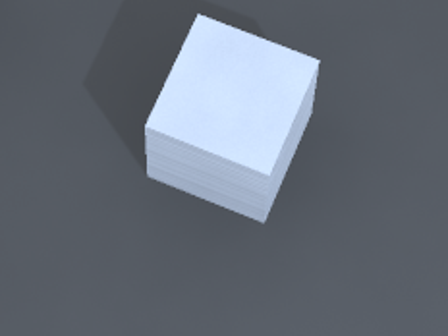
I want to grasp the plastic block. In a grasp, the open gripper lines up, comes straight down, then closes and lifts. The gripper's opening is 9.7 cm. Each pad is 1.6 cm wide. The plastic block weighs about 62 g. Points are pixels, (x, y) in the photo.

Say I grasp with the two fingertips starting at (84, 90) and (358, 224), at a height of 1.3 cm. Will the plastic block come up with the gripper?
Yes.
